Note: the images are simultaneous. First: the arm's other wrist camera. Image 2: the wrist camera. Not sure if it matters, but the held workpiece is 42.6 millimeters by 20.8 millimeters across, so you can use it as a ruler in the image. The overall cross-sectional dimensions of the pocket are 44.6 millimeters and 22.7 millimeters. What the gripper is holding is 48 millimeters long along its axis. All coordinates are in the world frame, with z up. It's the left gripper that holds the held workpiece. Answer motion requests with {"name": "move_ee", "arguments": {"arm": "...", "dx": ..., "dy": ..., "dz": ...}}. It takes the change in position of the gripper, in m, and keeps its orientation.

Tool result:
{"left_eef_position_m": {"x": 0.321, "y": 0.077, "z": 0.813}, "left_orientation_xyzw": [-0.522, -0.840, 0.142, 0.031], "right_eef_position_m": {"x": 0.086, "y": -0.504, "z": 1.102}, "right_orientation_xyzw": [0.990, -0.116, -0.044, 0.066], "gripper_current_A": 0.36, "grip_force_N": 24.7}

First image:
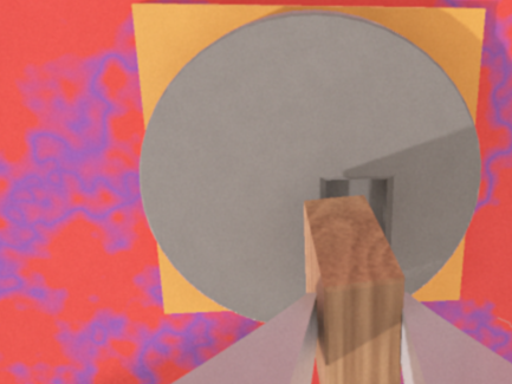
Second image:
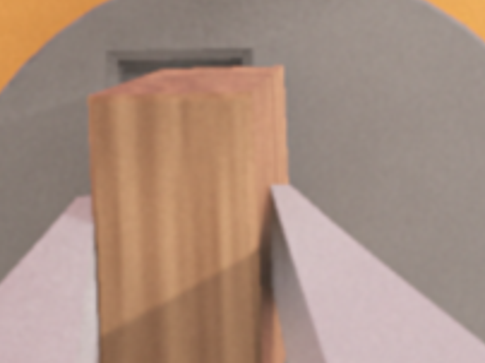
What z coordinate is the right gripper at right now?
1.102 m
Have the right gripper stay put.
{"name": "move_ee", "arguments": {"arm": "right", "dx": 0.000, "dy": 0.000, "dz": 0.000}}
